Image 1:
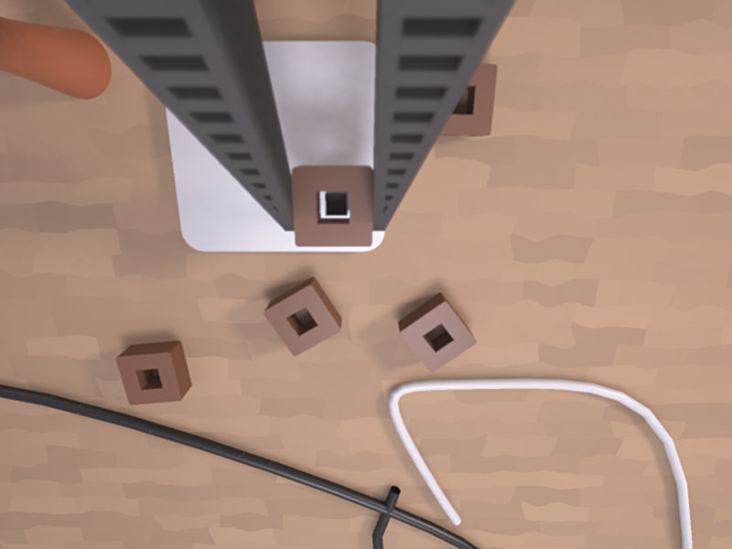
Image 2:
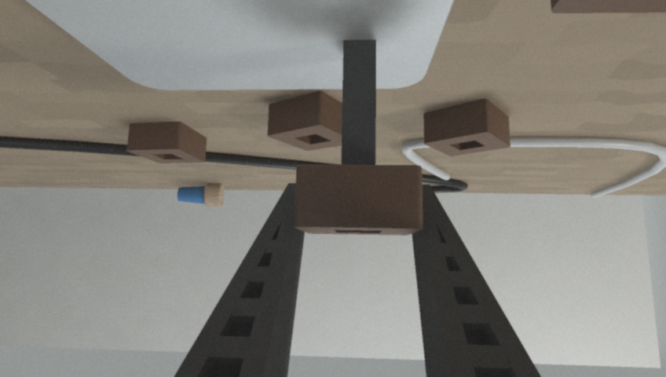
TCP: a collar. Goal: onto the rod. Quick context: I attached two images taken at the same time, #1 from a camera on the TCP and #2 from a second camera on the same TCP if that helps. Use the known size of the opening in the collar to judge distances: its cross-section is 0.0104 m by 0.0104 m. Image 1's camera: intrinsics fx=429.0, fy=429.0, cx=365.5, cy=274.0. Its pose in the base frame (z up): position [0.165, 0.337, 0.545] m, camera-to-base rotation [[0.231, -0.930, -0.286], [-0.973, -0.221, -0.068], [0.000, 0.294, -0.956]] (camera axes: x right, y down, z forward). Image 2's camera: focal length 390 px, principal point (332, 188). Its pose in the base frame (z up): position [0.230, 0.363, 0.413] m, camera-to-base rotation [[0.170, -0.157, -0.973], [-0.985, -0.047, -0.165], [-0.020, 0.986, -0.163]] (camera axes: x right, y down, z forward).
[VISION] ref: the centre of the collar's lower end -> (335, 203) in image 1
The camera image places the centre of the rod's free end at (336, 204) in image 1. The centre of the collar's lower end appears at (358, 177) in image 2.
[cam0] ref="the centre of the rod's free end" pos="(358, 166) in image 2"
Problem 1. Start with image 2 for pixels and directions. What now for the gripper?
Shift the collar 1.0 mm to the far side. Then push it straight on.
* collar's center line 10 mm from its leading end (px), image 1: (333, 207)
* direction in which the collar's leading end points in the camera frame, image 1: [0.00, -0.29, 0.96]
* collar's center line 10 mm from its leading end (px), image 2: (357, 220)
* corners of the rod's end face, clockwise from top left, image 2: (341, 162), (375, 162), (374, 169), (342, 169)
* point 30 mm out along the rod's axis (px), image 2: (357, 298)
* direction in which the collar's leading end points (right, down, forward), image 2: [0.02, -0.99, 0.17]
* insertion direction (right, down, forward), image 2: [0.02, -0.99, 0.16]
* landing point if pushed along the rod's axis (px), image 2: (358, 165)
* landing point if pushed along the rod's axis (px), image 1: (336, 201)
